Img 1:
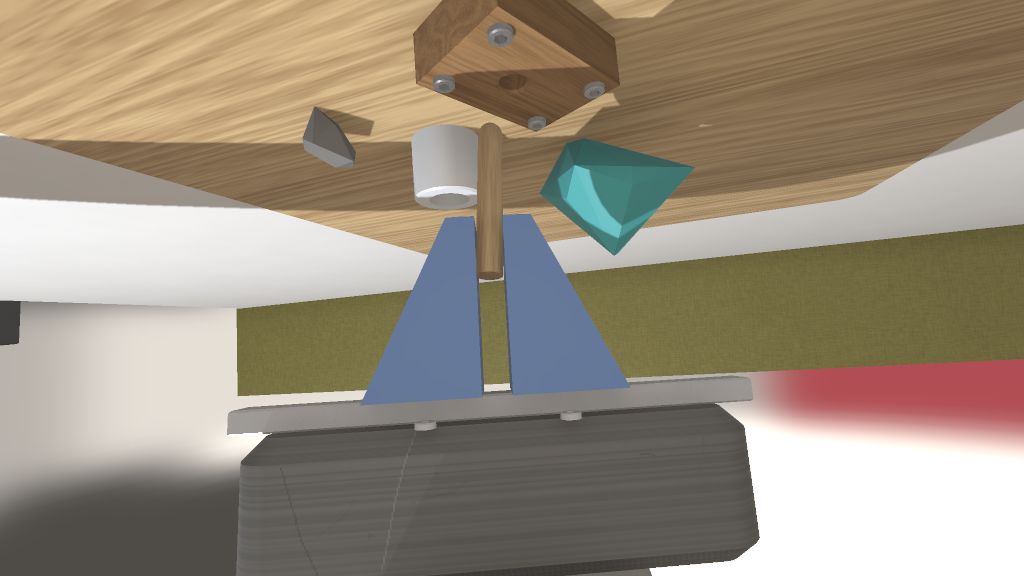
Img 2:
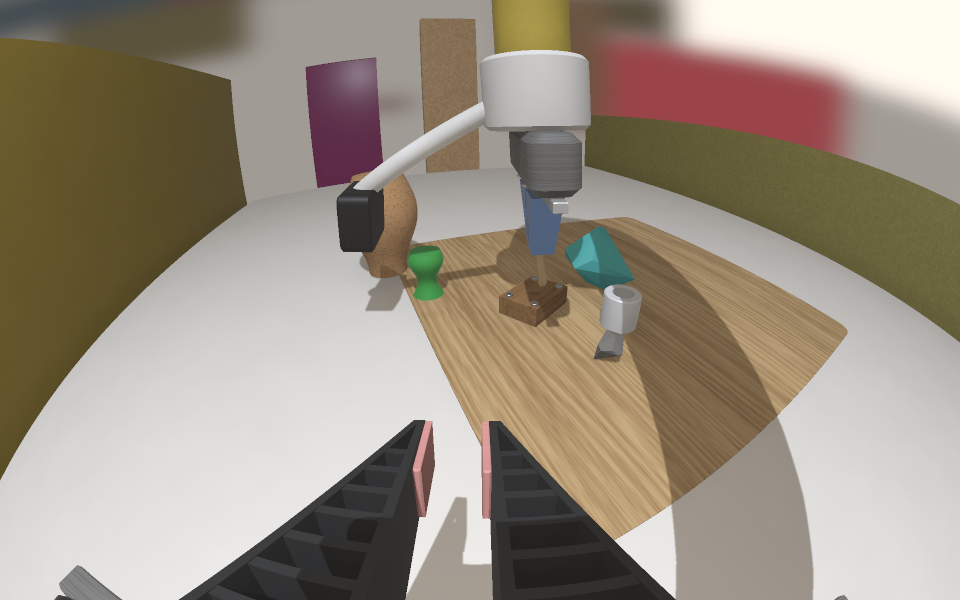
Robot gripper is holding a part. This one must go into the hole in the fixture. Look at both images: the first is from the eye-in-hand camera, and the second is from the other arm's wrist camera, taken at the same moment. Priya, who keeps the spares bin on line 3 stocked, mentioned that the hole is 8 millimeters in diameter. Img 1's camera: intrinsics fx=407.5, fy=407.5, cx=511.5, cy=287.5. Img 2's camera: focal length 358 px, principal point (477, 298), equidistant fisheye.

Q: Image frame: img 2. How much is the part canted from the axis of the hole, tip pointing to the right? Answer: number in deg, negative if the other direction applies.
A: +10
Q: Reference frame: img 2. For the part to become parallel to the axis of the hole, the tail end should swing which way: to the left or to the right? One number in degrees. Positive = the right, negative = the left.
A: +10
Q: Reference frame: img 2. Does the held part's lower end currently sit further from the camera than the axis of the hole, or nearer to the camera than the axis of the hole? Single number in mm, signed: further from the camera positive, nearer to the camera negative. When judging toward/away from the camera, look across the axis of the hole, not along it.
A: -6.3
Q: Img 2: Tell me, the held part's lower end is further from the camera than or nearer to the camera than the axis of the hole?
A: Nearer
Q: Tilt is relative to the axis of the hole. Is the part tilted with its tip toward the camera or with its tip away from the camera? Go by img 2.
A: It's tilted 6° with its tip away from the camera.
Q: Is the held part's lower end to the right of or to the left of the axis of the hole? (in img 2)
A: Right
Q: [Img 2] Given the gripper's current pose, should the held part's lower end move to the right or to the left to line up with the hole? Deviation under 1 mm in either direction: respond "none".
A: Left
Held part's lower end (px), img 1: (490, 125)
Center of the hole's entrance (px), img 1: (512, 84)
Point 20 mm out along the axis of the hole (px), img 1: (518, 151)
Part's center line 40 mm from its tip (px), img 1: (489, 252)
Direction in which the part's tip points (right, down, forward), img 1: [-0.01, -0.96, 0.28]
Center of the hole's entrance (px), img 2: (534, 292)
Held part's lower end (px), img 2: (542, 285)
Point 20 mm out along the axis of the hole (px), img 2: (536, 269)
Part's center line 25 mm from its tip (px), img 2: (538, 256)
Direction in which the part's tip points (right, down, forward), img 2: [0.21, 0.82, 0.53]
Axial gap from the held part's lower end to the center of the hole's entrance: 9.5 mm
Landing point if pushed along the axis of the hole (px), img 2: (542, 296)
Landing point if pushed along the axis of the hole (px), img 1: (487, 95)
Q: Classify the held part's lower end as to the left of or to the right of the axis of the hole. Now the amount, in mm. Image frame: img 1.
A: Left, 7.5 mm
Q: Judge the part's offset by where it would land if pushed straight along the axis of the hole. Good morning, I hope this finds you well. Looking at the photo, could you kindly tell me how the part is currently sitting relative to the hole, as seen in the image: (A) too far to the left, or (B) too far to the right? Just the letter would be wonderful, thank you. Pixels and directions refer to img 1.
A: A
